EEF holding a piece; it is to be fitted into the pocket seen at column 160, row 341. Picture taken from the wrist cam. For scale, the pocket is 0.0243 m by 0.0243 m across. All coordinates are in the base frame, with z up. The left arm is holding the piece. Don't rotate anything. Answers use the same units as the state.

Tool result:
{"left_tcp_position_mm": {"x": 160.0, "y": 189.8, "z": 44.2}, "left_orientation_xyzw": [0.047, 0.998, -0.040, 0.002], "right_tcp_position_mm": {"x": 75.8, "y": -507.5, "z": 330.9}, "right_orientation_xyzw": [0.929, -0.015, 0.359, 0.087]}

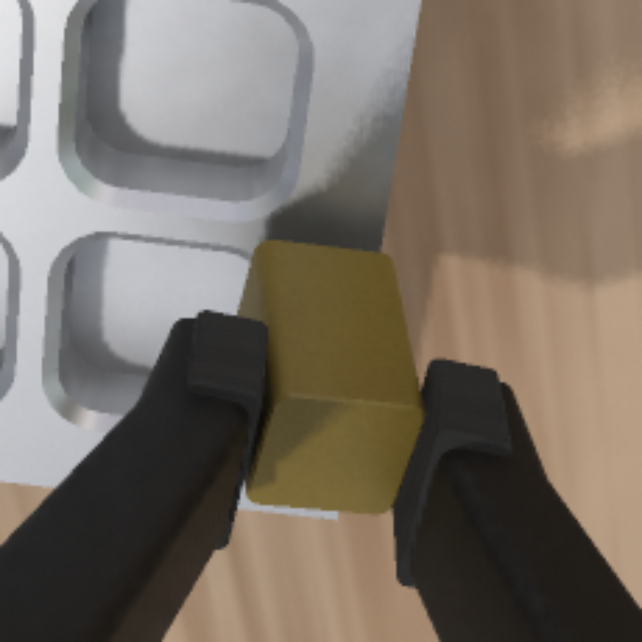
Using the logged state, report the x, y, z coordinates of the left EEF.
{"x": 160.0, "y": 189.8, "z": 44.2}
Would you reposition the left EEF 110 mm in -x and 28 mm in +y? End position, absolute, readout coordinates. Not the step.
{"x": 50.0, "y": 217.8, "z": 44.2}
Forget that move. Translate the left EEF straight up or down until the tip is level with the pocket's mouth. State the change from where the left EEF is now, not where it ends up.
{"x": 0.0, "y": 0.0, "z": -3.9}
